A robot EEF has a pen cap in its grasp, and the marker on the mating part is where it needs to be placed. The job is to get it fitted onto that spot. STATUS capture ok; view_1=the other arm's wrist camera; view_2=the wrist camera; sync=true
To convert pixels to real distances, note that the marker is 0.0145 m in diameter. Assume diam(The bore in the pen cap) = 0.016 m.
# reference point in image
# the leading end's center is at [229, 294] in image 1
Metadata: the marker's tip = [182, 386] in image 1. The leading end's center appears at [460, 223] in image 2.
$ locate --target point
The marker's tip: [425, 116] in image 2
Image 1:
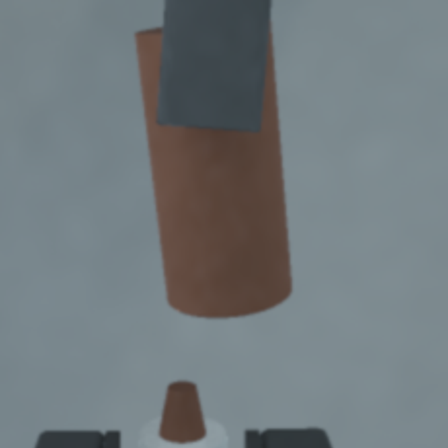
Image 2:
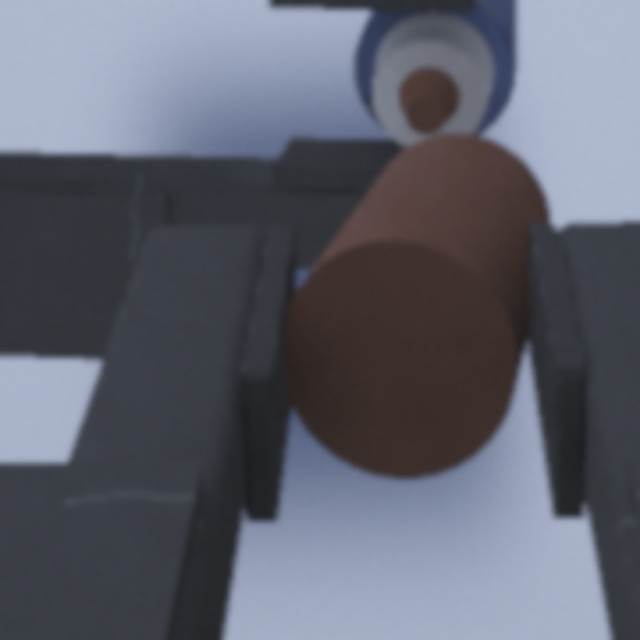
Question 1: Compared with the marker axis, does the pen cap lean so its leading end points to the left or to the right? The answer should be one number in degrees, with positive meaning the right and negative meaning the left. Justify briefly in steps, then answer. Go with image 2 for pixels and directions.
Leading end at [460, 223]
30 mm back along its center line: [416, 318]
If it were straight, that would be at [446, 354]
The difference has a component of 35.4 px to the left
At about 11.9 px/mm, that's 35.4 / 11.9 = 3.0 mm
Its rear end leans asin(3.0 / 30) = 6° that way, so its leading end points to the right
Answer: 6
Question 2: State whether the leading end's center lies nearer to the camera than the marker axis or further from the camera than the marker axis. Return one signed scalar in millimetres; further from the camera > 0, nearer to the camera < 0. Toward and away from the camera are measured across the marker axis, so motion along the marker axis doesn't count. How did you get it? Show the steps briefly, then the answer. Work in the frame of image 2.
Image 2: leading end at [460, 223], marker at [425, 116]
Image 1: leading end at [229, 294], marker at [182, 386]
Let g be the gap along the axis, d the offset away from image 2's camera, and s the offset to the right in image 2
s ≈ 5.4 mm
In image 2 it looks 9.9 mm out along the axis: 0.3 g + 0.95 d - 0.05 s = 9.9
In image 1 it looks 13.6 mm out along the axis: 0.93 g - 0.06 d + 0.37 s = 13.6
Solving: g = 12.9 mm, d = 6.6 mm
Answer: 6.6
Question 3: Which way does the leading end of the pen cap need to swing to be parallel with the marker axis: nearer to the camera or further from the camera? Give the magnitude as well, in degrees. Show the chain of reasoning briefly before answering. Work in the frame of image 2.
Leading end at [460, 223]
30 mm back along its center line: [416, 318]
If it were straight, that would be at [446, 354]
The difference has a component of 28.7 px nearer to the camera
At about 11.21 px/mm, that's 28.7 / 11.21 = 2.6 mm
Its rear end leans asin(2.6 / 30) = 5° that way, so its leading end points further from the camera
Answer: 5 deg nearer
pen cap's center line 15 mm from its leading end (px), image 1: [219, 198]
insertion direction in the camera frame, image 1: [0.01, 0.98, 0.19]
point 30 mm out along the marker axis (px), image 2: [405, 214]
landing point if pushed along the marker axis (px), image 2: [464, 180]
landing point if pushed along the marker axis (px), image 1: [229, 375]
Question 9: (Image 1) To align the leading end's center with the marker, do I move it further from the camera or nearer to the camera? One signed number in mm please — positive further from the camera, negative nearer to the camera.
-4.6
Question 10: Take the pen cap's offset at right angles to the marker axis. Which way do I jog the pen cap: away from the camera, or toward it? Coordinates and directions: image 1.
toward
